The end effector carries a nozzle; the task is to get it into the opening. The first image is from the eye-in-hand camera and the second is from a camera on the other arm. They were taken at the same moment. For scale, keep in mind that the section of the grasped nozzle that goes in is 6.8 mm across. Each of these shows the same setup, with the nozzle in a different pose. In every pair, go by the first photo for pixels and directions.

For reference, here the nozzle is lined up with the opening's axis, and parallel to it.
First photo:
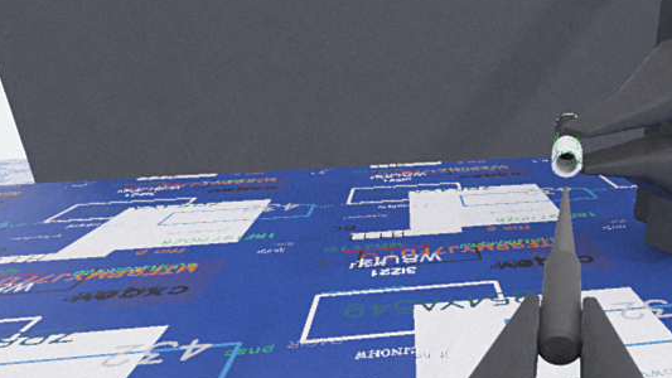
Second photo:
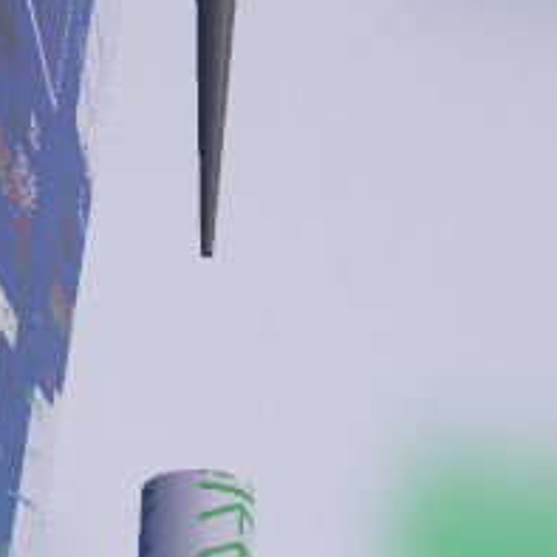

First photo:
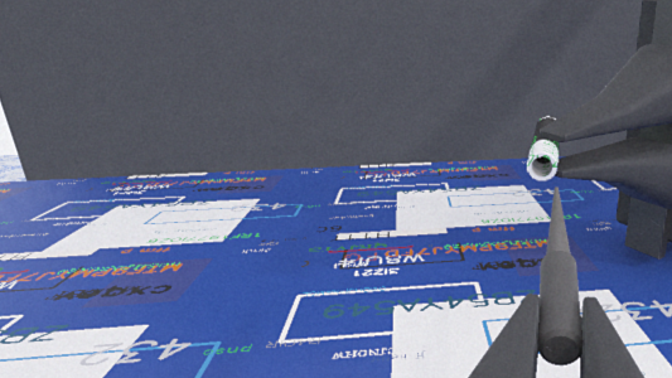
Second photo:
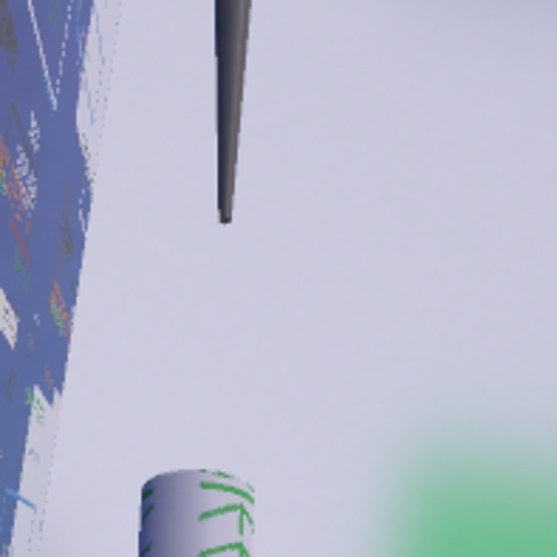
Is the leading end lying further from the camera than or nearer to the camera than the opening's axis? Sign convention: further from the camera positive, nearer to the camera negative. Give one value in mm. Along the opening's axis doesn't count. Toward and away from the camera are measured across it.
-2
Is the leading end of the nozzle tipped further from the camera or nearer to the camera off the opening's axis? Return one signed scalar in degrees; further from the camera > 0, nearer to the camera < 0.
0
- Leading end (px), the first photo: (556, 188)
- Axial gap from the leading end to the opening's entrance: 28 mm

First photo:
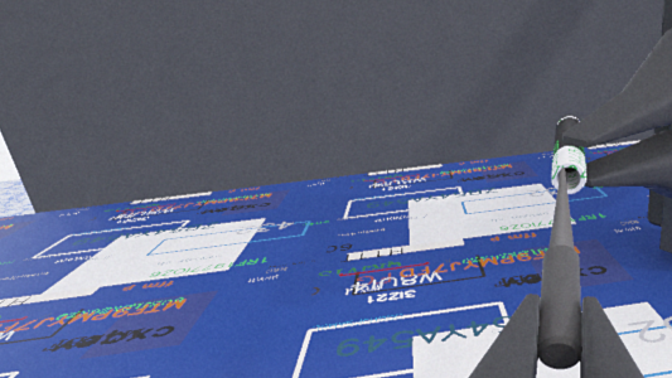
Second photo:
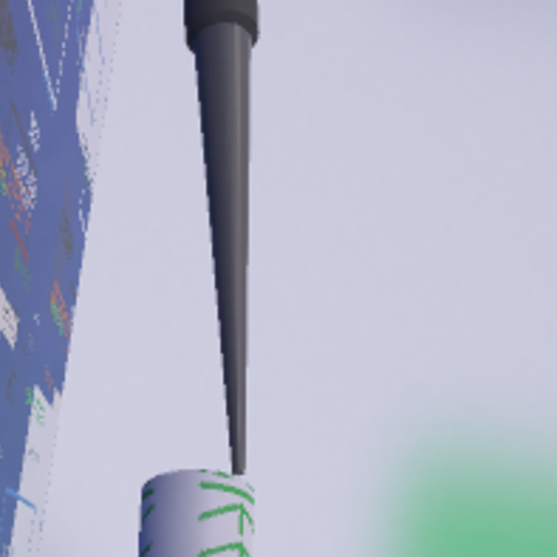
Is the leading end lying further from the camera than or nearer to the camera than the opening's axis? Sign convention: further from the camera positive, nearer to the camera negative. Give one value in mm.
-4
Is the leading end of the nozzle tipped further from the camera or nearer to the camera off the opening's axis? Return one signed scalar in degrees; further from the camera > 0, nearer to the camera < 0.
-3
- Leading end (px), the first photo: (562, 169)
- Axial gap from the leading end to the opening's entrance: 3 mm

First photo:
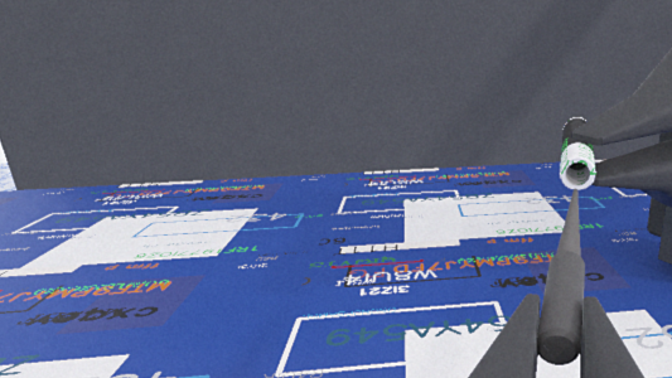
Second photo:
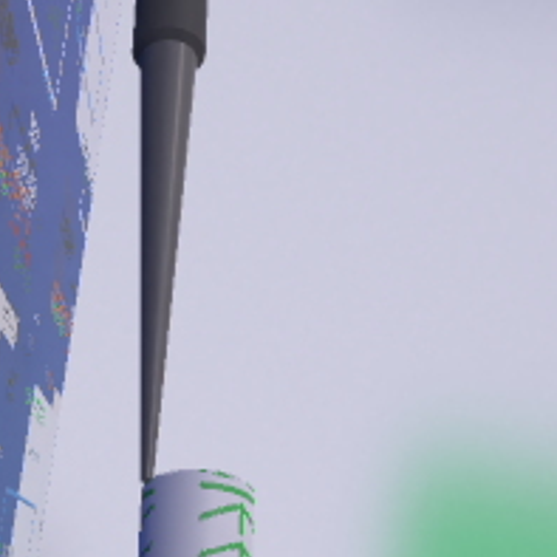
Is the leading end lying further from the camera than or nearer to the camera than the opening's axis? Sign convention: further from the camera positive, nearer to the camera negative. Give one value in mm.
5
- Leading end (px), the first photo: (575, 190)
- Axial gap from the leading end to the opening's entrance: 1 mm

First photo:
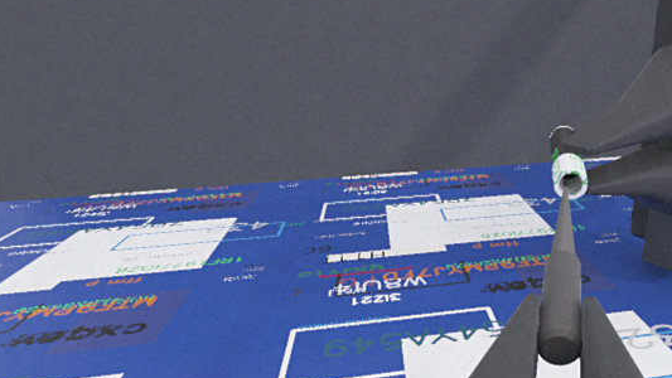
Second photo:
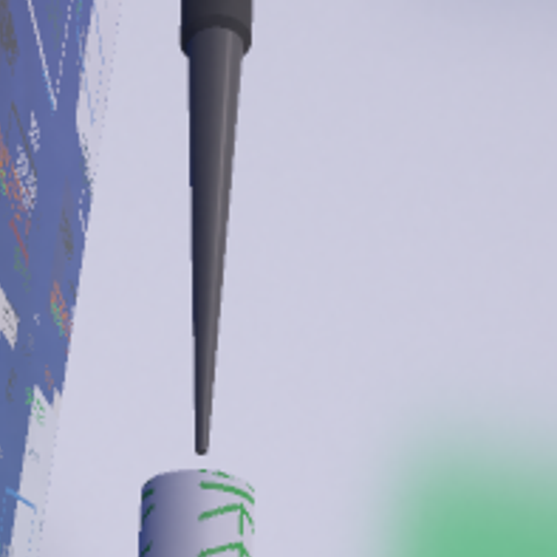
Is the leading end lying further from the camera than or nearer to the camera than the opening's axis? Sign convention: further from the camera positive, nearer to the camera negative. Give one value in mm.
-1
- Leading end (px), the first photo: (565, 188)
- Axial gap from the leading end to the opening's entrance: 5 mm
